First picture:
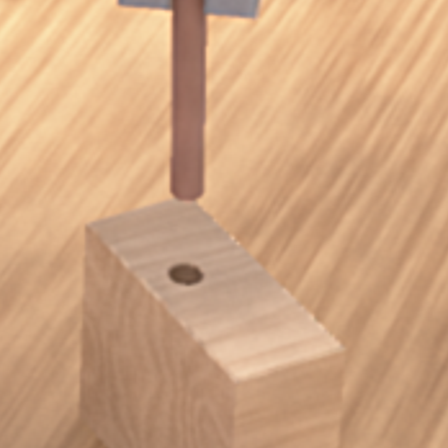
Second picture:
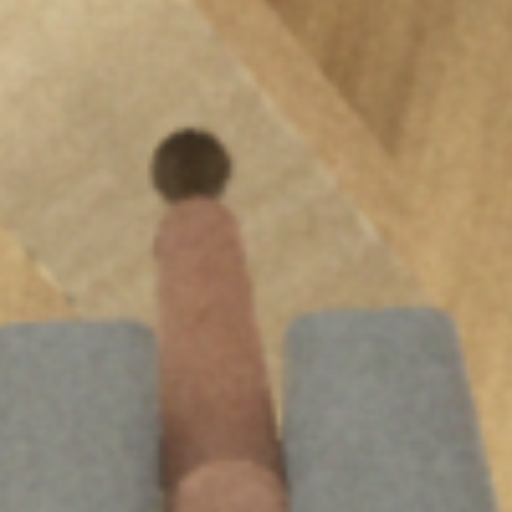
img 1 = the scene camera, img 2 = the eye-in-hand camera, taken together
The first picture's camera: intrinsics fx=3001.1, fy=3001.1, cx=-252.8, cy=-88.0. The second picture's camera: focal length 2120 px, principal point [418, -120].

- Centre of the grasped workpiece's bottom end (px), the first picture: [187, 193]
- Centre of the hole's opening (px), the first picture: [186, 273]
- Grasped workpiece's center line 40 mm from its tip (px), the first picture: [189, 21]
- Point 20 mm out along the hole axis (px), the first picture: [190, 189]
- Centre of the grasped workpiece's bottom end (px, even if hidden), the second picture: [197, 238]
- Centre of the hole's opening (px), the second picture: [190, 169]
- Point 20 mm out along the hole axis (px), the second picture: [188, 242]
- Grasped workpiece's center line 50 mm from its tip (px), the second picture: [225, 490]
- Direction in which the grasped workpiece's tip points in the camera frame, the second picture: [-0.13, -0.10, 0.99]
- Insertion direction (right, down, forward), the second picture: [-0.10, -0.14, 0.99]
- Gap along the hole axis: 19 mm
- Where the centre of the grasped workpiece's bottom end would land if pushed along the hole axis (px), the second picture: [198, 169]
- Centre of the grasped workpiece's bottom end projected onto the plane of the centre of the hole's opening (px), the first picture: [182, 273]
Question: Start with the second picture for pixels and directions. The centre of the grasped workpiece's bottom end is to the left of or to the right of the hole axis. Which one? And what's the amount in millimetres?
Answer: Right, 1 mm
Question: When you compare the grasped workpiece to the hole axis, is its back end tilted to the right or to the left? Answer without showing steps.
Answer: Right
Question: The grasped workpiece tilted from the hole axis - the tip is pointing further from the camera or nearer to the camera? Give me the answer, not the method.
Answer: Further
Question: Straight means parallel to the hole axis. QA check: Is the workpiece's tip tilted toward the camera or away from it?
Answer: The tip is tilted 2° away from the camera.
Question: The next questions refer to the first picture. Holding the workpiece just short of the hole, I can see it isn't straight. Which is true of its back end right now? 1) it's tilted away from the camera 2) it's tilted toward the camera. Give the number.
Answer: 2
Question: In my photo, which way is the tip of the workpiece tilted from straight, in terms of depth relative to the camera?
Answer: Away from the camera
